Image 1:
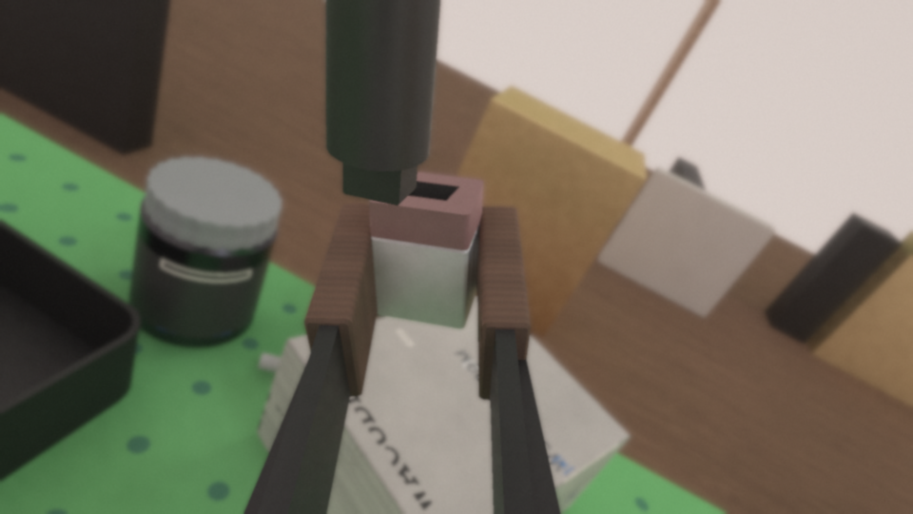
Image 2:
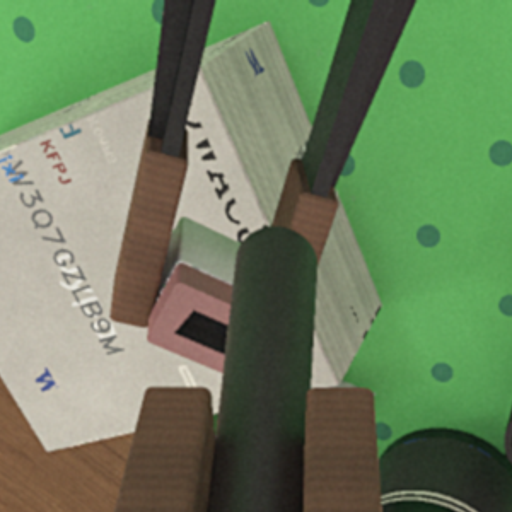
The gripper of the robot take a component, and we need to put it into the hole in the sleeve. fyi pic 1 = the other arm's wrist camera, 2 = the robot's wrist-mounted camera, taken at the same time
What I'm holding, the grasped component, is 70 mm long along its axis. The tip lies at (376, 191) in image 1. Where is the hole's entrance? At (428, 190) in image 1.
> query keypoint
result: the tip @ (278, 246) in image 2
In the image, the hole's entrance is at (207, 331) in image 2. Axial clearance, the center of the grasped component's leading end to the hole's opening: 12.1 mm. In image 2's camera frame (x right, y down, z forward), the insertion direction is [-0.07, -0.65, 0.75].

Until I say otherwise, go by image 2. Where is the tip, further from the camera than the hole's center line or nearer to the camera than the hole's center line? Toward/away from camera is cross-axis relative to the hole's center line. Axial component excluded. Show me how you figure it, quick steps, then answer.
Image 2: tip at (278, 246), hole at (207, 331)
Image 1: tip at (376, 191), hole at (428, 190)
Let g be the gap along the axis, d the offset away from image 2's camera, and s the offset to the right in image 2
s ≈ 11.4 mm
In image 2 it looks -12.5 mm out along the axis: 0.54 g + 0.84 d - 0.05 s = -12.5
In image 1 it looks -0.2 mm out along the axis: 0.89 g + 0.44 d - 0.1 s = -0.2
Solving: g = 11.8 mm, d = -21.8 mm
=> Nearer

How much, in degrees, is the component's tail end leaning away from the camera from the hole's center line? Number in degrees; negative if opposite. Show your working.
Tip at (278, 246)
50 mm back along its center line: (261, 451)
If it were straight, that would be at (298, 470)
The difference has a component of 18.6 px nearer to the camera
At about 7.21 px/mm, that's 18.6 / 7.21 = 2.6 mm
Its tail end leans asin(2.6 / 50) = 3° that way, so its tip points further from the camera
=> -3

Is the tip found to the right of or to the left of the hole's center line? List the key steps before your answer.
Tip at (278, 246), hole at (207, 331)
Gap along the axis ≈ 12.1 mm
Pushed straight in, it lands at (274, 209)
Its miss has a component of 70.9 px to the right
Scale that way ≈ 6.24 px/mm
Offset = 70.9 / 6.24 = 11.4 mm
=> Right

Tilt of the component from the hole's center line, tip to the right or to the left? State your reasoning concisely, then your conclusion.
Tip at (278, 246)
50 mm back along its center line: (261, 451)
If it were straight, that would be at (298, 470)
The difference has a component of 37.1 px to the left
At about 9.4 px/mm, that's 37.1 / 9.4 = 3.9 mm
Its tail end leans asin(3.9 / 50) = 4° that way, so its tip points to the right
=> Right
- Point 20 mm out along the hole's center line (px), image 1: (427, 67)
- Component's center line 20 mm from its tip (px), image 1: (383, 11)
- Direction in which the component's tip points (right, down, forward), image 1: [-0.11, 0.80, 0.59]
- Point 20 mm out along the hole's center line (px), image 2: (205, 403)
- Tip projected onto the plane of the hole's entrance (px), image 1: (381, 274)
